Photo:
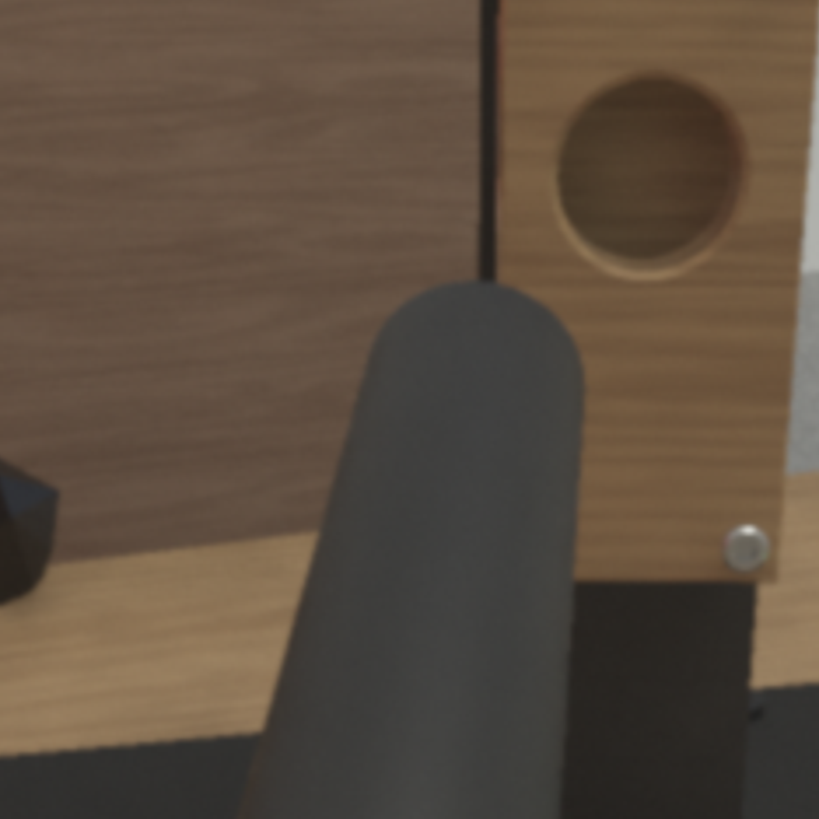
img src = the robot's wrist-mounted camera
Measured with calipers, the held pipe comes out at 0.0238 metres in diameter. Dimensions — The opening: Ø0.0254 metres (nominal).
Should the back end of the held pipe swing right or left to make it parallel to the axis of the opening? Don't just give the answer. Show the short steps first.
Tip at (474, 386)
50 mm back along its center line: (431, 639)
If it were straight, that would be at (472, 513)
The difference has a component of 40.7 px left
At about 11.83 px/mm, that's 40.7 / 11.83 = 3.4 mm
Its back end leans asin(3.4 / 50) = 4° that way, so its tip points right
Answer: right
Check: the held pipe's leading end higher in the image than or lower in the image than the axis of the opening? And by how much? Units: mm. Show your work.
Tip at (474, 386), opening at (650, 177)
Gap along the axis ≈ 66.1 mm
Pushed straight in, it lands at (476, 287)
Its miss has a component of 110.3 px down in the image
Scale that way ≈ 7.48 px/mm
Offset = 110.3 / 7.48 = 14.7 mm
Answer: lower, 14.7 mm
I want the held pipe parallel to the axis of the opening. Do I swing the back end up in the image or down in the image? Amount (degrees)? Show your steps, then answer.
Tip at (474, 386)
50 mm back along its center line: (431, 639)
If it were straight, that would be at (472, 513)
The difference has a component of 131.3 px down in the image
At about 11.35 px/mm, that's 131.3 / 11.35 = 11.6 mm
Its back end leans asin(11.6 / 50) = 13° that way, so its tip points up in the image
Answer: up, 13°
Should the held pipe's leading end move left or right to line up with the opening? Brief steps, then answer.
Tip at (474, 386), opening at (650, 177)
Gap along the axis ≈ 66.1 mm
Pushed straight in, it lands at (476, 287)
Its miss has a component of 170.5 px left
Scale that way ≈ 7.23 px/mm
Offset = 170.5 / 7.23 = 23.6 mm
Answer: right
